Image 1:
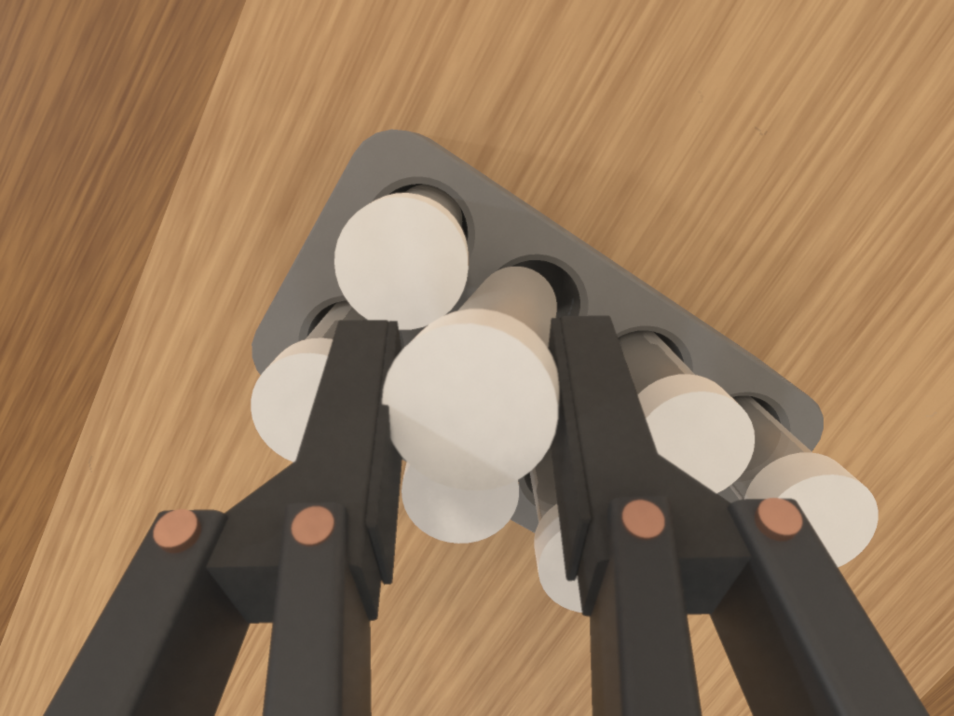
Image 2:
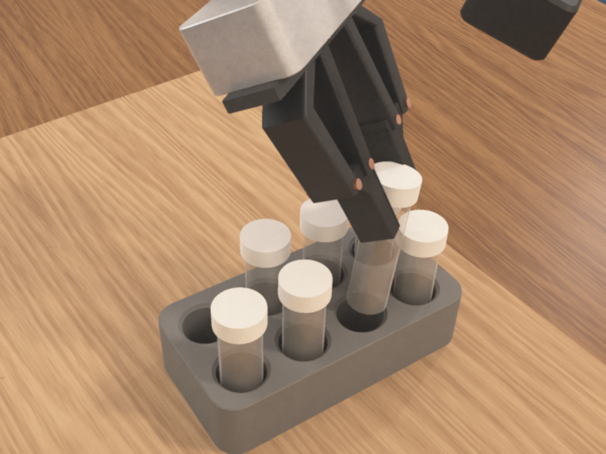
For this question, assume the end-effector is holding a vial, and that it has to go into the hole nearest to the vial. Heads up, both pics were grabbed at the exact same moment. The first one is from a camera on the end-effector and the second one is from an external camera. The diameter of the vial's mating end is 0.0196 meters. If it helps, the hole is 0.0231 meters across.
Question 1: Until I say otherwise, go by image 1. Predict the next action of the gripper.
Tilt the vial's rear end 9.0 deg to the right and 3.0 deg toward the bottom of the picture, pivoting on its tip. Move the vial 4.7 mm to the right. Then push it straight in.
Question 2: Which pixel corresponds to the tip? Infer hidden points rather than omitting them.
(516, 306)
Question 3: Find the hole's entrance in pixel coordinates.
(534, 307)
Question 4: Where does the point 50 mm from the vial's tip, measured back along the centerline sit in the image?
(489, 363)
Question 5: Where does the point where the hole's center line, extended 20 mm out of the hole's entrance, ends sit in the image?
(543, 330)
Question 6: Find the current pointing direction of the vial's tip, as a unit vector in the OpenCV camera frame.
[0.15, -0.27, 0.95]
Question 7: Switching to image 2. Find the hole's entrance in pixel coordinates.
(360, 312)
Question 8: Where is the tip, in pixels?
(366, 302)
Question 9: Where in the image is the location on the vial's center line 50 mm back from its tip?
(385, 217)
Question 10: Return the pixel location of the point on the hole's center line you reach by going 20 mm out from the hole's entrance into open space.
(363, 282)
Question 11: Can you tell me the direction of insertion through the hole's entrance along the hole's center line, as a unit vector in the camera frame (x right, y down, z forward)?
[-0.02, 0.76, 0.65]
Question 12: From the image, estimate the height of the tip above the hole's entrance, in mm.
2.5 mm
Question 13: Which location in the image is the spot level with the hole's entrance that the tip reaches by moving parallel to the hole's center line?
(365, 306)
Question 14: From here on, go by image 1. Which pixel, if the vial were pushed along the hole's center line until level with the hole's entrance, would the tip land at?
(515, 303)
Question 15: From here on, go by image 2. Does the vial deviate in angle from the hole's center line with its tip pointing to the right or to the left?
left
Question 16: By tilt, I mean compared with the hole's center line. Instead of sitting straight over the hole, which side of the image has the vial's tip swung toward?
Left
